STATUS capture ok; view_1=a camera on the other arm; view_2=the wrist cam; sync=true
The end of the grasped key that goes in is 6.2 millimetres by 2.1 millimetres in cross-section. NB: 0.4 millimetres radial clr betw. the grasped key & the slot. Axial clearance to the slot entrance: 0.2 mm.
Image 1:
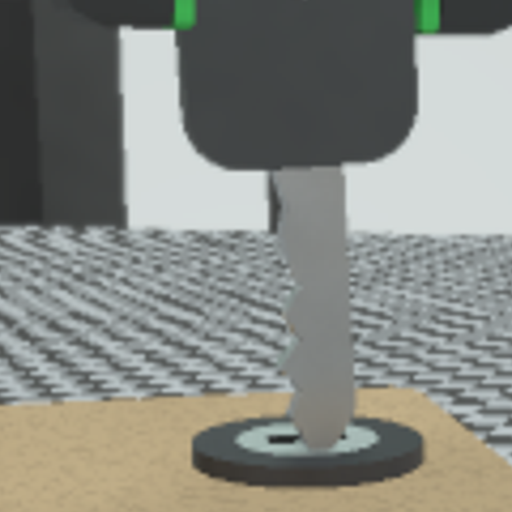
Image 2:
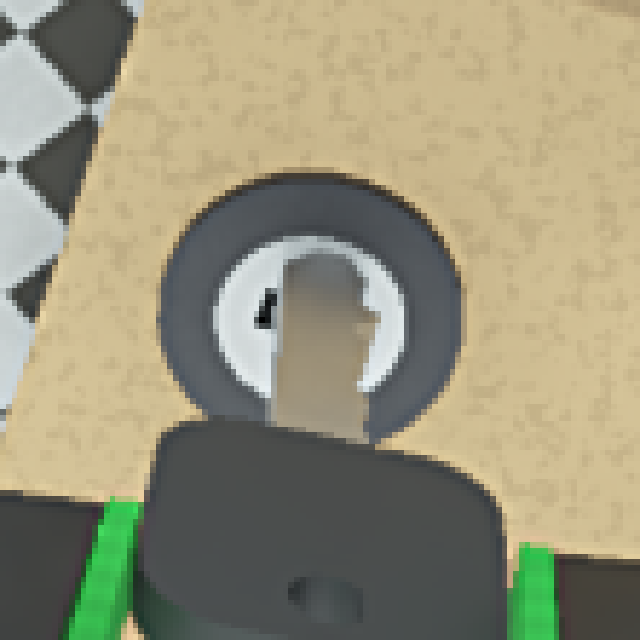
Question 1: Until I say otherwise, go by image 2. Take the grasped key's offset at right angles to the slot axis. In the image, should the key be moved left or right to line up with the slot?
Left
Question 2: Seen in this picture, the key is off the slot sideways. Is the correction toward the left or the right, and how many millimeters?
Toward the left, 1 mm
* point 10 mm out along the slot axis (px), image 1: (305, 323)
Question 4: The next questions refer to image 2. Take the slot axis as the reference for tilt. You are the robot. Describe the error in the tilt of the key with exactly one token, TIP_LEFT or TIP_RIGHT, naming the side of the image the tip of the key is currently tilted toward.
TIP_LEFT
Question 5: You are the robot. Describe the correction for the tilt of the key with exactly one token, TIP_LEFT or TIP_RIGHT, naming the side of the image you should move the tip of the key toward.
TIP_RIGHT
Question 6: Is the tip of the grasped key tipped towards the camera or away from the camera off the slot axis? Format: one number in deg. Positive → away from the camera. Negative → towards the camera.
-2
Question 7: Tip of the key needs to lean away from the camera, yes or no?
Yes
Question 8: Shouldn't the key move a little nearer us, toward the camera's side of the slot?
No
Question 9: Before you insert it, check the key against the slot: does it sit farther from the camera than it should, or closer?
Closer
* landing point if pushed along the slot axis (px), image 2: (328, 264)
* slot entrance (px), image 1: (307, 438)
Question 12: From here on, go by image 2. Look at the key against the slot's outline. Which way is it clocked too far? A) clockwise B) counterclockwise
B
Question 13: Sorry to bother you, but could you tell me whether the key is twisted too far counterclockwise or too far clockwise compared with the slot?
Counterclockwise
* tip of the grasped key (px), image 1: (318, 447)
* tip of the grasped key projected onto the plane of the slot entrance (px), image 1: (319, 450)
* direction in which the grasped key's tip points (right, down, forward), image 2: [0.01, -0.45, 0.89]
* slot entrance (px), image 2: (310, 323)
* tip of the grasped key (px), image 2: (328, 266)
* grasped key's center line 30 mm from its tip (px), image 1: (298, 79)
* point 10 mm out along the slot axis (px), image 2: (303, 396)
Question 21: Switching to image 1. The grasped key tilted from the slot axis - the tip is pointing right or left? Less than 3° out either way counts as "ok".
ok
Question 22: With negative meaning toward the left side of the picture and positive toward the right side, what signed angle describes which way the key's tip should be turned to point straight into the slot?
-2°
